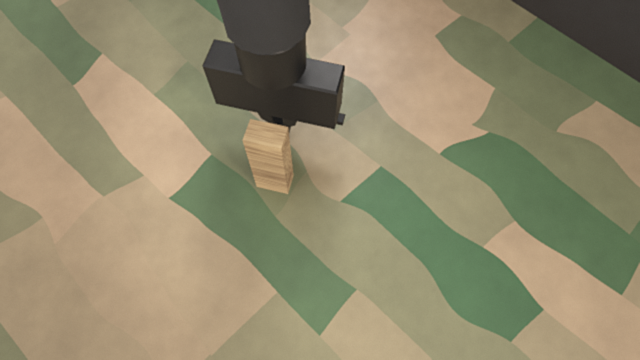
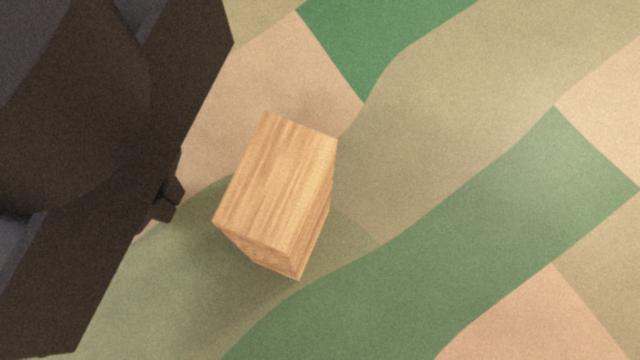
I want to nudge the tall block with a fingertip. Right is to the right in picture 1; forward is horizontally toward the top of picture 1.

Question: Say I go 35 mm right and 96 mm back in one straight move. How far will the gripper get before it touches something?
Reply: About 40 mm
